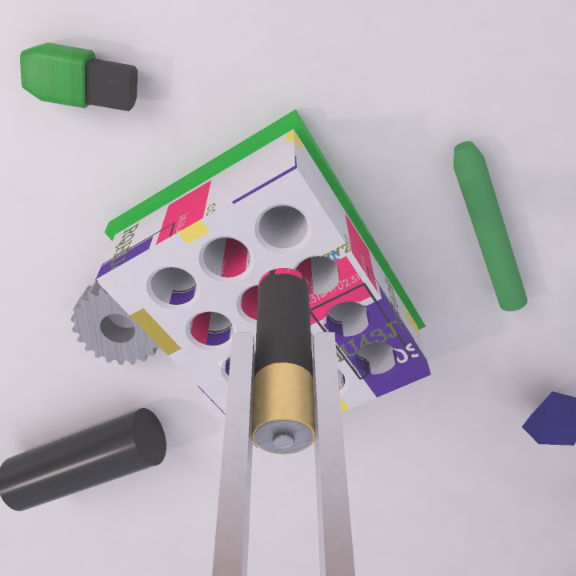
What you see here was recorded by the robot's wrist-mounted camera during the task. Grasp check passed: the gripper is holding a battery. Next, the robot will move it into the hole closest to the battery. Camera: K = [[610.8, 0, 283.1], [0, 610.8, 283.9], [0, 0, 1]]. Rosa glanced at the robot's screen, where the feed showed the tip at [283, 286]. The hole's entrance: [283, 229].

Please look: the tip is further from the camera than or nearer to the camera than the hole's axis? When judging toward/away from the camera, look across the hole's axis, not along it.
Further
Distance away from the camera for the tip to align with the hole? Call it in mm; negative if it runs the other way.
-4.7
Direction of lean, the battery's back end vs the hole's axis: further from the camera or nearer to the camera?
Further
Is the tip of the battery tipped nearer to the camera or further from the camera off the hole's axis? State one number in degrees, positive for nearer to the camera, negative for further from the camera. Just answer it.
7
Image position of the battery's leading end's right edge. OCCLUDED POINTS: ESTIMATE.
[308, 286]
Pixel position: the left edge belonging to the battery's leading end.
[258, 286]
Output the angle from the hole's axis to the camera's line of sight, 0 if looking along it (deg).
30 degrees
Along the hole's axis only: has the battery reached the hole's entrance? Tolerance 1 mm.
No
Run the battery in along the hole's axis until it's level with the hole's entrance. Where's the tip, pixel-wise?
[283, 242]
